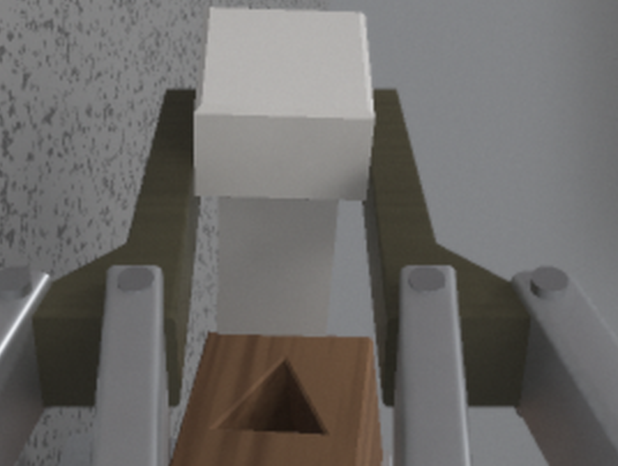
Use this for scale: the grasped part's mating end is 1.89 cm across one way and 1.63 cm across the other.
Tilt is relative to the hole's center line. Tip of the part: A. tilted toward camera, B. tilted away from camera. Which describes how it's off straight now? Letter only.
B
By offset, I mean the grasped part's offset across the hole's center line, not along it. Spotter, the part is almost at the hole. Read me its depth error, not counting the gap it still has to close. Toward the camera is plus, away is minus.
-8 mm
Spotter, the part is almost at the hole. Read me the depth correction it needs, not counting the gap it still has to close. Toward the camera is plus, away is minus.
+8 mm
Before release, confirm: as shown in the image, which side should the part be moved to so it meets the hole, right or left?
Left
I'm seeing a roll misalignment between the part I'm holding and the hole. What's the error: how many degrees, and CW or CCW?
9° CCW
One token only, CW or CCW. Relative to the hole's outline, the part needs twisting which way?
CW
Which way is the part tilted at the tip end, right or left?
Left
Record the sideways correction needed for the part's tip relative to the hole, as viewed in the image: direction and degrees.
Right, 7°
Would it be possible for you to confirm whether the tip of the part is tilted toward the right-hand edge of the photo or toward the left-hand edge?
It is tilted toward the left-hand edge.
